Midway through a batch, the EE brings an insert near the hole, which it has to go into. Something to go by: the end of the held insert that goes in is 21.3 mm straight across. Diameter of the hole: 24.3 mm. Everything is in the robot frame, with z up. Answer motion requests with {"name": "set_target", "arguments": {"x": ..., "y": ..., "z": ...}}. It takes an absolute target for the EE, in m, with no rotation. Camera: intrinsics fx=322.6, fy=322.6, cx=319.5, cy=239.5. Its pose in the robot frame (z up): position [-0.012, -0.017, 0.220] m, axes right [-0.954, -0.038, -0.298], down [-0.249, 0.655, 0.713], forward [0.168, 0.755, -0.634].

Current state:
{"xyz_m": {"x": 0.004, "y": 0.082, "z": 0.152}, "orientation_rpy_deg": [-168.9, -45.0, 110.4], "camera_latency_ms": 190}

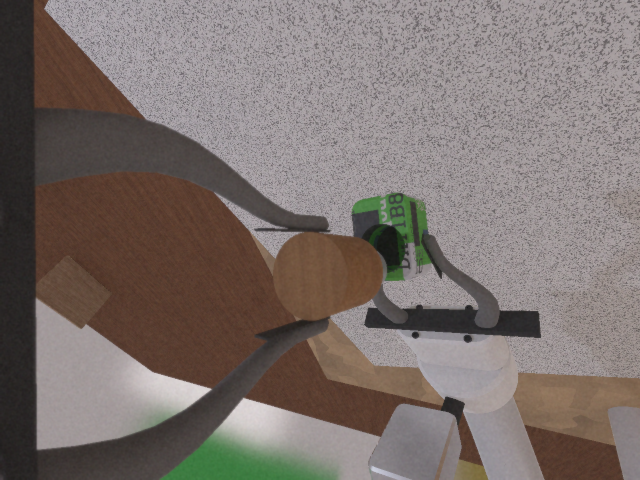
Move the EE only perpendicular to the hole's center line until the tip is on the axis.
{"name": "set_target", "arguments": {"x": 0.001, "y": 0.072, "z": 0.146}}
